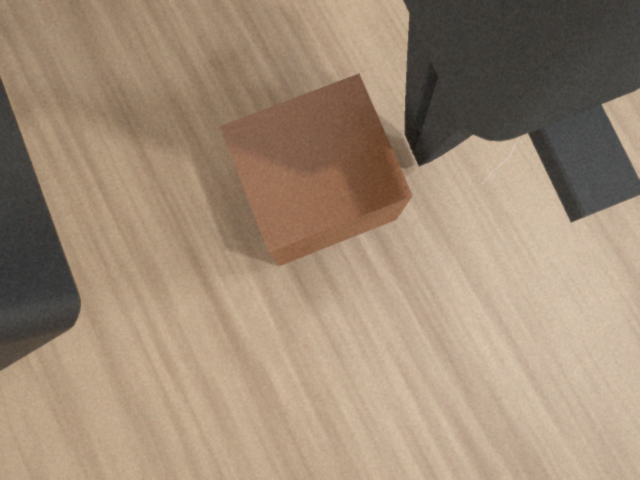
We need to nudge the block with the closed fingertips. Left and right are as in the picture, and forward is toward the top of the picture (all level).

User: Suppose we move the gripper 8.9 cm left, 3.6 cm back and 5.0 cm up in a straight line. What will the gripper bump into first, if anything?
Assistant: The block
